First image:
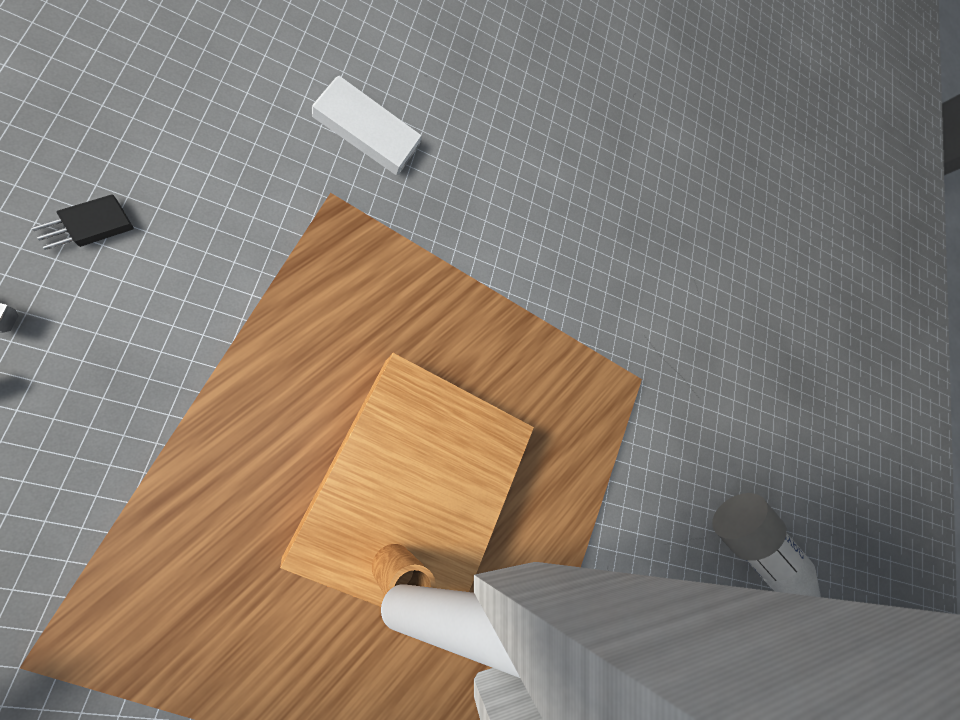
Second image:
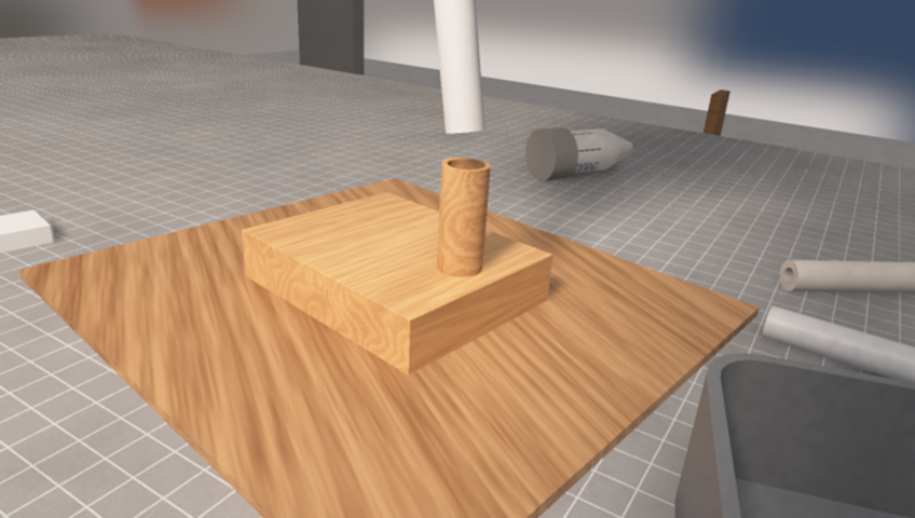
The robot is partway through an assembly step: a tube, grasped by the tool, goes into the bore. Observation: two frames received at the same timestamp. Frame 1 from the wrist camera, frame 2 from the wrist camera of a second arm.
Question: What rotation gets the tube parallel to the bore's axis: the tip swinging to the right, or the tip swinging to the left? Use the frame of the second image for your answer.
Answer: Left

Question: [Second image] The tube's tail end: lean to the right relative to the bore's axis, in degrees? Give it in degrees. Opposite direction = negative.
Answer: -8

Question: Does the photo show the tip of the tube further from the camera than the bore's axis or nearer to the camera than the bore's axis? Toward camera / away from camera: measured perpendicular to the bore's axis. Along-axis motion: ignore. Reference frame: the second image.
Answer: Nearer

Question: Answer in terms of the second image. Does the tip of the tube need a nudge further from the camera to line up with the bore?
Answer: Yes

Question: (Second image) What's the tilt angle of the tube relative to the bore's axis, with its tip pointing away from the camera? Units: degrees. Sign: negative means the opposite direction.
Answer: -10

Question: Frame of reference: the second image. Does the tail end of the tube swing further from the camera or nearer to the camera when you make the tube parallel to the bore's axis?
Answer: Nearer
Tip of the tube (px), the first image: (401, 607)
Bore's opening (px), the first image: (412, 590)
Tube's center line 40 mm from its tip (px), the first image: (473, 624)
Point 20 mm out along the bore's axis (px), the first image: (431, 614)
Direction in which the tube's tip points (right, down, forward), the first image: [-0.47, 0.35, 0.81]
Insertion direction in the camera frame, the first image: [-0.35, 0.18, 0.92]
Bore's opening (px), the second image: (466, 164)
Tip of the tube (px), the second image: (465, 131)
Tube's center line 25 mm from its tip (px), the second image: (457, 30)
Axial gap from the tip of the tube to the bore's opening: 10.2 mm
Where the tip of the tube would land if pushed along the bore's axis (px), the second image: (463, 169)
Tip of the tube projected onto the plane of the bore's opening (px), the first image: (393, 595)

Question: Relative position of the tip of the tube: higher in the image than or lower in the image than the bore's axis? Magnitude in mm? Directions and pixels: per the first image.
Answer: Lower, 0.7 mm
